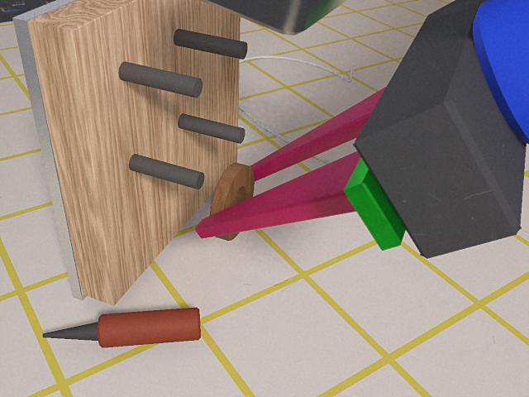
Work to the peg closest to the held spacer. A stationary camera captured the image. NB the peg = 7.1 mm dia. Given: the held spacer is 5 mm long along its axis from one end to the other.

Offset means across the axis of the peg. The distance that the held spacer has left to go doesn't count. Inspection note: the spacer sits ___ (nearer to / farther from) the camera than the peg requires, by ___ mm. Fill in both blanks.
Farther from, 5.7 mm
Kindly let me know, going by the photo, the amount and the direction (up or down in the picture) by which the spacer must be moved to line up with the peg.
Up, 4.4 mm
